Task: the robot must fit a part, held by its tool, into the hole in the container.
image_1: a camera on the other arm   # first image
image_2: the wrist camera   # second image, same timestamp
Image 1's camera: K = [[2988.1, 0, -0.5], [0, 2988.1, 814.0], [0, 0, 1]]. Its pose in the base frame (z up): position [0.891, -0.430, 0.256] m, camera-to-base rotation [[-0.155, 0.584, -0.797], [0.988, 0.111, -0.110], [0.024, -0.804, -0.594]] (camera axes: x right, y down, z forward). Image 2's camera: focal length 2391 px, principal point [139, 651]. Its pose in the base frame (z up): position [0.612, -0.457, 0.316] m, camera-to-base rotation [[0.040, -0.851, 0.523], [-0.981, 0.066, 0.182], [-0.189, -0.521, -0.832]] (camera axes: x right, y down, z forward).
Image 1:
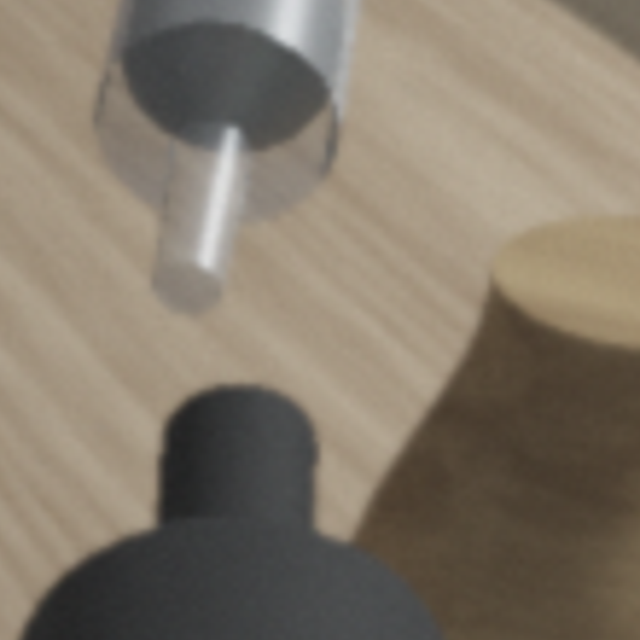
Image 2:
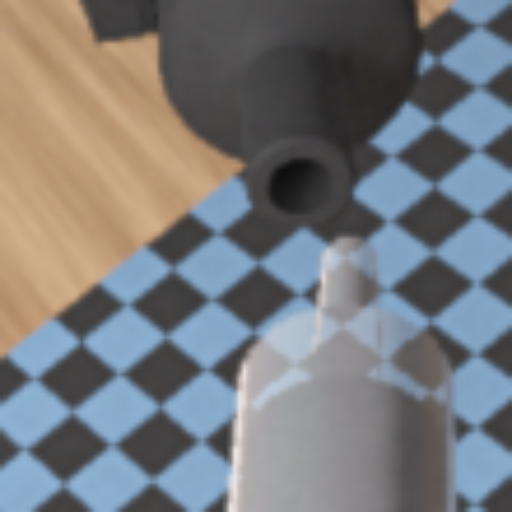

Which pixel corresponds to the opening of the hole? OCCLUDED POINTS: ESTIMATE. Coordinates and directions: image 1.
[239, 439]

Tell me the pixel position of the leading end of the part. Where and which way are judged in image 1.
[186, 288]

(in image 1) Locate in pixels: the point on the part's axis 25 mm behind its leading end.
[232, 39]

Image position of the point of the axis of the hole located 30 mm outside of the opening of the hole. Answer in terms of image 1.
[250, 123]

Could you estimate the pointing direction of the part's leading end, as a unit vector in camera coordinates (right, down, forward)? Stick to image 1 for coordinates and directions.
[-0.16, 0.75, -0.64]

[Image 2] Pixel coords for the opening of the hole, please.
[300, 186]

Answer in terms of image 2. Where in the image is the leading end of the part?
[350, 258]

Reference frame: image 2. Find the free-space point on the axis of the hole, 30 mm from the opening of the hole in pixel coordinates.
[321, 433]

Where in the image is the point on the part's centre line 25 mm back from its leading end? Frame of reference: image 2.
[343, 477]

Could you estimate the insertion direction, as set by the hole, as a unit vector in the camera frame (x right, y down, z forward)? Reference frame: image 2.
[0.00, -0.72, 0.70]

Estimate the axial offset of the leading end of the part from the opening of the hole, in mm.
11.8 mm

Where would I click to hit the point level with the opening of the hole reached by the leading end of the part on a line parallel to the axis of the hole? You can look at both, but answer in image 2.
[341, 168]

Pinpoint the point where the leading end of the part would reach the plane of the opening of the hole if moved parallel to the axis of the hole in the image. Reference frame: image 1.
[179, 421]

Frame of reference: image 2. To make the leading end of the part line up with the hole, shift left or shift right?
left

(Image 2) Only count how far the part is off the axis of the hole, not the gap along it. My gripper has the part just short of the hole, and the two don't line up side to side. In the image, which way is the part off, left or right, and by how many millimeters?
Right, 3.3 mm

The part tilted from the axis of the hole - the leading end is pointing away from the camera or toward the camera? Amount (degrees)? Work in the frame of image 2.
away, 1 degree

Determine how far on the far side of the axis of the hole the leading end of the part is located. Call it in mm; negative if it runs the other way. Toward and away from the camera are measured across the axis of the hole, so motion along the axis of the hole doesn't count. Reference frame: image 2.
-1.3

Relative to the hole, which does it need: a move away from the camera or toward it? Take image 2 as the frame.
away

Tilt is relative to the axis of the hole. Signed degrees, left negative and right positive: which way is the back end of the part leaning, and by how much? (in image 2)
-5°

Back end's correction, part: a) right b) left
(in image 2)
a

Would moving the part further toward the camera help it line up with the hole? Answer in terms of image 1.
No

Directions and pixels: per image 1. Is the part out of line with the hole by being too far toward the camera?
Yes
